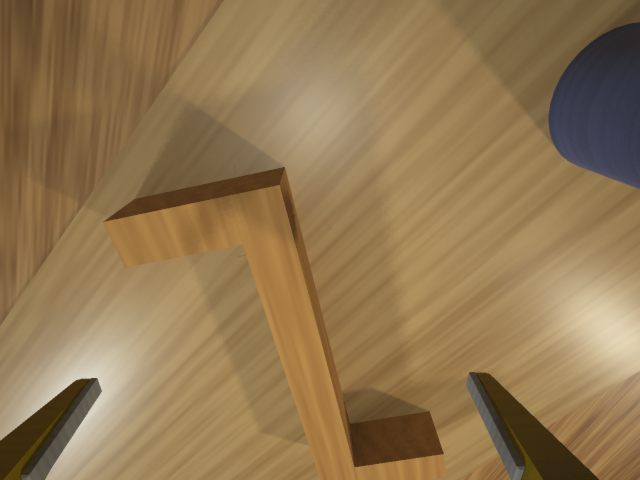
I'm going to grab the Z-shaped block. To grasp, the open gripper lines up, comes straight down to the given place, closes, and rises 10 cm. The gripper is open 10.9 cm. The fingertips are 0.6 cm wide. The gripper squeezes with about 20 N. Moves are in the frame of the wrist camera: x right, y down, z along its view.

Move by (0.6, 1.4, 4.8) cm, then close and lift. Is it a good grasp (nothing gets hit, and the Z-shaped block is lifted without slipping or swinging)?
Yes

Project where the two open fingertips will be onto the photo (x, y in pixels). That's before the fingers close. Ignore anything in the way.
(181, 373) and (436, 369)

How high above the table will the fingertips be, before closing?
0.9 cm

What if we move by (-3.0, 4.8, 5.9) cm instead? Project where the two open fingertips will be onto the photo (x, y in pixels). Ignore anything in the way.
(111, 438) and (350, 434)

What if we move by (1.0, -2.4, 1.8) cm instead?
(161, 293) and (476, 288)

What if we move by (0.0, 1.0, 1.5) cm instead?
(126, 395) and (449, 390)

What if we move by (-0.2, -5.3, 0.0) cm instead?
(95, 205) and (461, 201)

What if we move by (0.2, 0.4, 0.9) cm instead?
(124, 385) and (463, 379)

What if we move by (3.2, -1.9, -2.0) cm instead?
(182, 337) and (628, 331)
